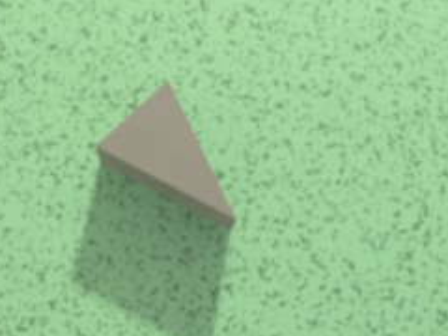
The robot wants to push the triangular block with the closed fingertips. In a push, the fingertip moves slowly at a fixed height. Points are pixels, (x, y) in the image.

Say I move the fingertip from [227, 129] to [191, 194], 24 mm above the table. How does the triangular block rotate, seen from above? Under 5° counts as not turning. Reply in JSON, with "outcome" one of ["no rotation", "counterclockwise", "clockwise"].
{"outcome": "clockwise"}
